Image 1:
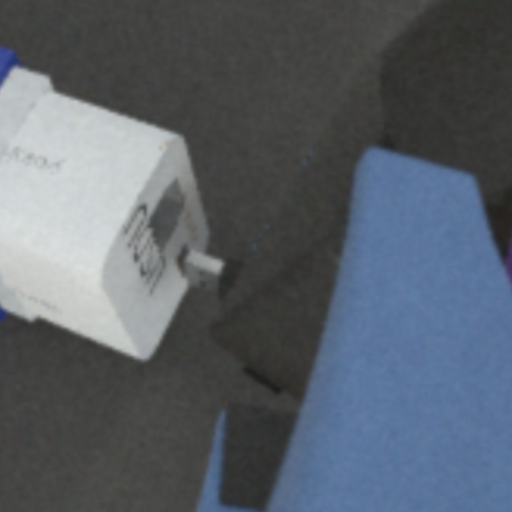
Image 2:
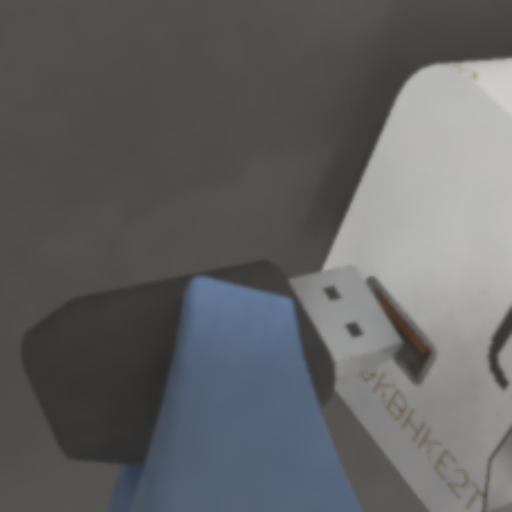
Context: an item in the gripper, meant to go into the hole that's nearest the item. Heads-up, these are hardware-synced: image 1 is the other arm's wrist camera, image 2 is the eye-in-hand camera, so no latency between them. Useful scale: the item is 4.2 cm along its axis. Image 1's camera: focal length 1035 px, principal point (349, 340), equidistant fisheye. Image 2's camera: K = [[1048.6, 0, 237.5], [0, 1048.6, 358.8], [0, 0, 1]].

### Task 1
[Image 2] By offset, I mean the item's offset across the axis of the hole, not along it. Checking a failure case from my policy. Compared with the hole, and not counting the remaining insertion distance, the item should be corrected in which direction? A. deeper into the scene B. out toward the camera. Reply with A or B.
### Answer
B
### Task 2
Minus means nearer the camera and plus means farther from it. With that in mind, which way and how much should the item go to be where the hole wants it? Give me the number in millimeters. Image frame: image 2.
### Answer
-2 mm
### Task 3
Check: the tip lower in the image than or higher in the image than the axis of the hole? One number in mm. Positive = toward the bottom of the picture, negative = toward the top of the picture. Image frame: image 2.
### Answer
-3
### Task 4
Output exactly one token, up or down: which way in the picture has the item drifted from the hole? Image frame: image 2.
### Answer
up
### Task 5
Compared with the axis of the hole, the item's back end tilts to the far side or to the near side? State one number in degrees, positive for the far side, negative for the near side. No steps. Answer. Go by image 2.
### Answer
0
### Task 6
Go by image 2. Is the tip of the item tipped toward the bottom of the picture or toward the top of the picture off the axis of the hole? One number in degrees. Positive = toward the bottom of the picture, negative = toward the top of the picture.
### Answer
0
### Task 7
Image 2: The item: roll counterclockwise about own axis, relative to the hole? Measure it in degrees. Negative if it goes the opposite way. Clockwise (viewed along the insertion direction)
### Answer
-11
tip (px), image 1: (188, 266)
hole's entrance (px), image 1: (183, 261)
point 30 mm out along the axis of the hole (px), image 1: (275, 296)
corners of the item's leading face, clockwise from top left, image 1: (190, 249), (193, 272), (186, 283), (183, 260)
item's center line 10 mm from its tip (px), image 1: (218, 278)
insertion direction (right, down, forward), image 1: [-0.92, -0.36, 0.14]
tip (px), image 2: (371, 313)
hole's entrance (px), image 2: (394, 329)
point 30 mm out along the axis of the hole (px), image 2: (180, 385)
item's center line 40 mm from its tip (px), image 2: (71, 388)
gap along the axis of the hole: 1 mm
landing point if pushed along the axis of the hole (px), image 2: (377, 311)
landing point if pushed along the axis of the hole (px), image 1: (185, 265)
